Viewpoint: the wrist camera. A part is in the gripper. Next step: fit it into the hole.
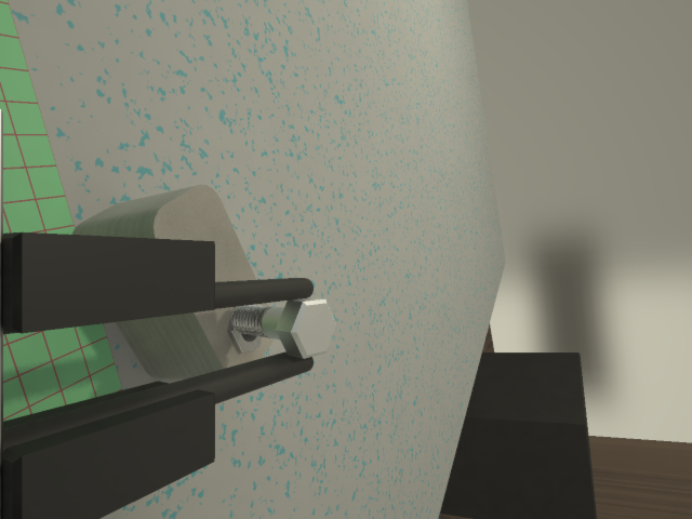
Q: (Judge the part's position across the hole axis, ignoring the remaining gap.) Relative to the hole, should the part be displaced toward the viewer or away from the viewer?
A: Away from the viewer
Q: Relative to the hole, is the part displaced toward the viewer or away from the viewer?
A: Toward the viewer
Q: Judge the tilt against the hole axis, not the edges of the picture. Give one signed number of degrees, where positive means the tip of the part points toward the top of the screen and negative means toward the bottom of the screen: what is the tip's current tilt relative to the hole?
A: 6
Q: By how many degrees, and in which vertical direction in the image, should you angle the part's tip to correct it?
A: 6° down
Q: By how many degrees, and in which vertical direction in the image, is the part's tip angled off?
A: 6° up
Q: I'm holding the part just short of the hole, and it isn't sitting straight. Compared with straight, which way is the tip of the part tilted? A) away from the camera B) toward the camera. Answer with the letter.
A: A
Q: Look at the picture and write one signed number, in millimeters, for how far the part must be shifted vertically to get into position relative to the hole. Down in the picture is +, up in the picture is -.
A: +3.7 mm
